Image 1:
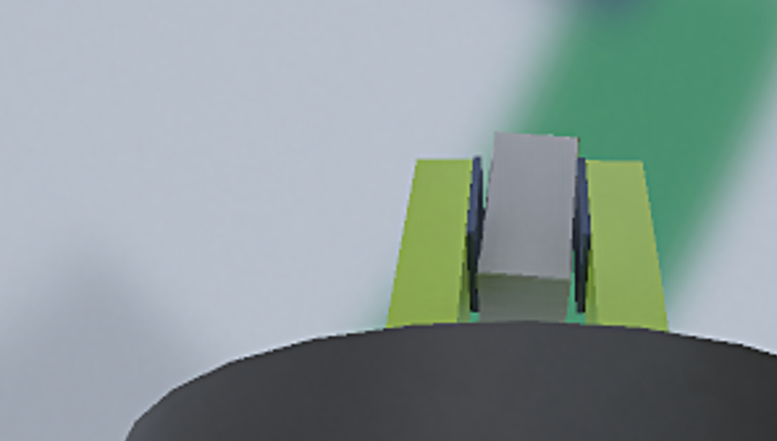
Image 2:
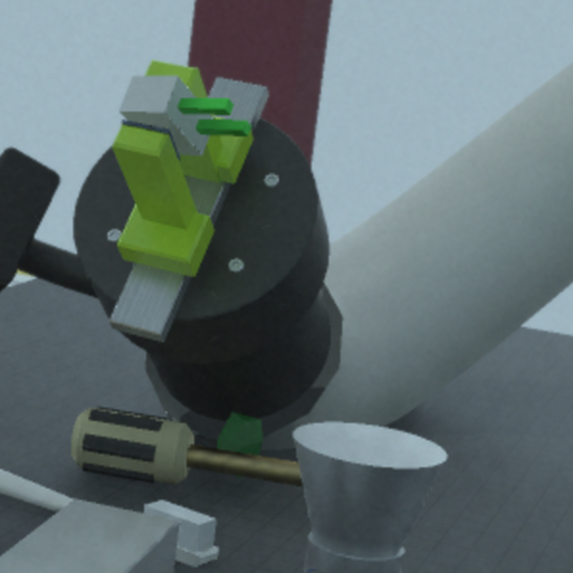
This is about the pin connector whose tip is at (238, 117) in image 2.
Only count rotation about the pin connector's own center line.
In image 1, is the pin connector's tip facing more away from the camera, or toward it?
away
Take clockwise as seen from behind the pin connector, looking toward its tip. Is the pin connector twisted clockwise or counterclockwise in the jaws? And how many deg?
clockwise, 4°
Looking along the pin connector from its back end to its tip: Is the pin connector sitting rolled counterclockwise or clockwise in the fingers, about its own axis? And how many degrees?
clockwise, 4°
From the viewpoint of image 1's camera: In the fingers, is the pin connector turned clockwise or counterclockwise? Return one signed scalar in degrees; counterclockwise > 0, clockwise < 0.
-4
